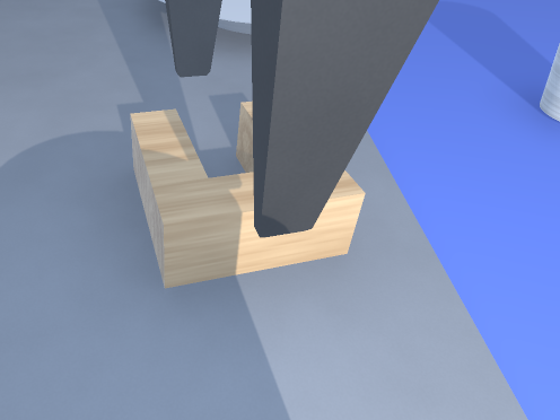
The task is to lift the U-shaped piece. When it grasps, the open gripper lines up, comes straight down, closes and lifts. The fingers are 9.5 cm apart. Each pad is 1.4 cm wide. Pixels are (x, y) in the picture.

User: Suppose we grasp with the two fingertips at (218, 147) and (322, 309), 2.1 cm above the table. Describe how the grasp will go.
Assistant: It's held firmly, and lifts cleanly.
